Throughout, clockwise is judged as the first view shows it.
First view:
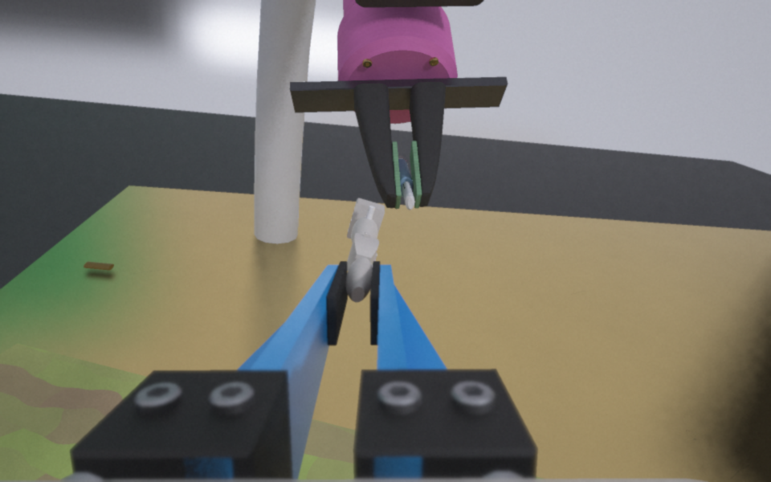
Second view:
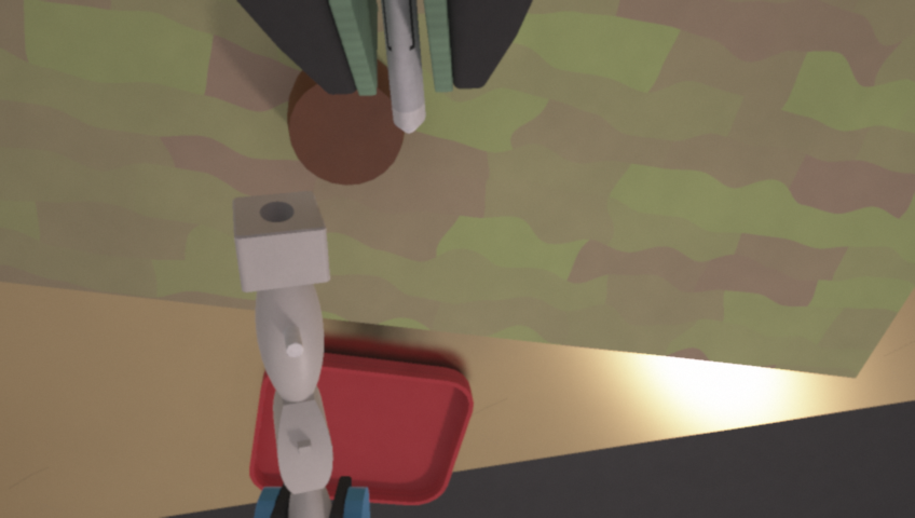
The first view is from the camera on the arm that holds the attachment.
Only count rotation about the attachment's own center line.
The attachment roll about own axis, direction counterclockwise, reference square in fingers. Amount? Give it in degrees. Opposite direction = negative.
-17
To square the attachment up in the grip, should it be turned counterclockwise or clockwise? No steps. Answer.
counterclockwise
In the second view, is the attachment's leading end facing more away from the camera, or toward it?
toward
